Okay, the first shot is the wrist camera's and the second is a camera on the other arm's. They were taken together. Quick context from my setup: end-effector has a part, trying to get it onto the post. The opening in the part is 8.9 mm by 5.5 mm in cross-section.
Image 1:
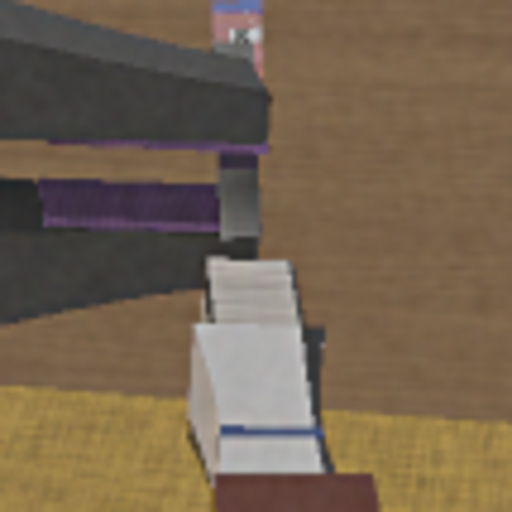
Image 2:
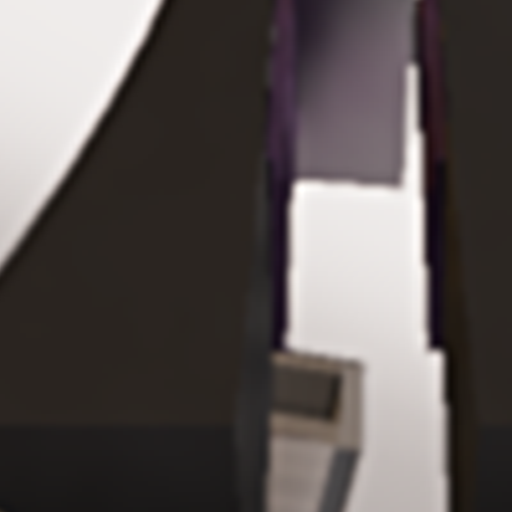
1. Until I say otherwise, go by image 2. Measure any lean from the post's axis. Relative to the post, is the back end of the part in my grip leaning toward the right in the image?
No

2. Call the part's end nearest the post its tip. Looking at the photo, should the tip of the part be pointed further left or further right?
It should be pointed further left.

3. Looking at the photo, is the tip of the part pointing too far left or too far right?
It's pointing too far right.

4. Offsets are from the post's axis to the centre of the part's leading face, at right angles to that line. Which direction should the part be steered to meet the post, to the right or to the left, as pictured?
It should be steered to the right.

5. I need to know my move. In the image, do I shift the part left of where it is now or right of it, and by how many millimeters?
Right of it, 5.0 mm

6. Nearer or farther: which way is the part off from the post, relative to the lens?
Farther

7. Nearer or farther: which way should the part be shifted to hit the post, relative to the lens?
Nearer

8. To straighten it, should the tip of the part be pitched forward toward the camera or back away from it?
The tip should be pitched back away from the camera.

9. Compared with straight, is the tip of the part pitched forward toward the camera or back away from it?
The tip is pitched forward toward the camera.
